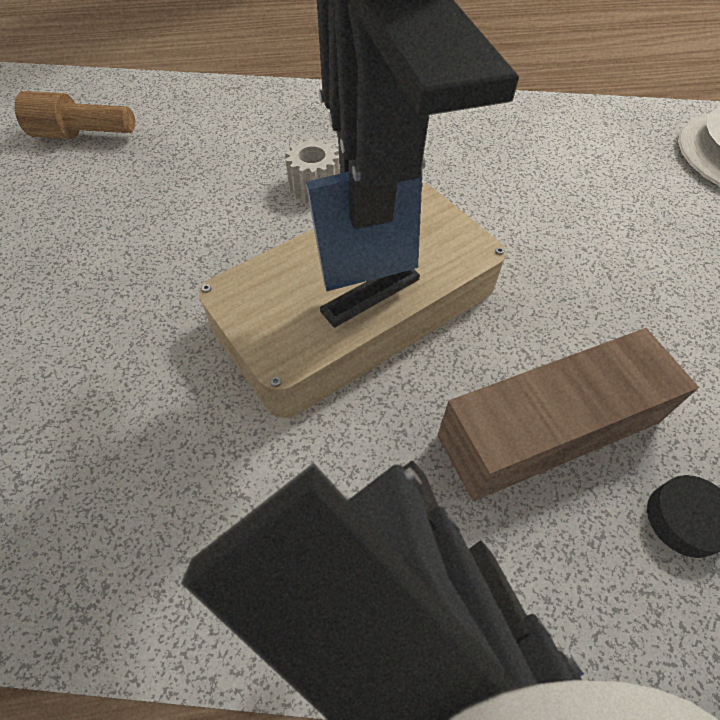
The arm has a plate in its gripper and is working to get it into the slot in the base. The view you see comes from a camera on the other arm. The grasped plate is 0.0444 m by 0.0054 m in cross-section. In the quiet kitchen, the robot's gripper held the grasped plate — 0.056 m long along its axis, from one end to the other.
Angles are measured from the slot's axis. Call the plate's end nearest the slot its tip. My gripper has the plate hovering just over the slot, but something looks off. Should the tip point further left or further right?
Further left.

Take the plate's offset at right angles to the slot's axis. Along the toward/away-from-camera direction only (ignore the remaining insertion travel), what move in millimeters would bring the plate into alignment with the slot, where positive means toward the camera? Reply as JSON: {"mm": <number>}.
{"mm": 2.5}

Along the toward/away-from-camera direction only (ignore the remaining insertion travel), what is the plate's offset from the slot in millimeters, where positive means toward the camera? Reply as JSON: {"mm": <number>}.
{"mm": -2.5}

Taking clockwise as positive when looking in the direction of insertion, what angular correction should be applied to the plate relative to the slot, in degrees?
-20°

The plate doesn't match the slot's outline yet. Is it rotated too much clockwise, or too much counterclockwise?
It's rotated too much clockwise.
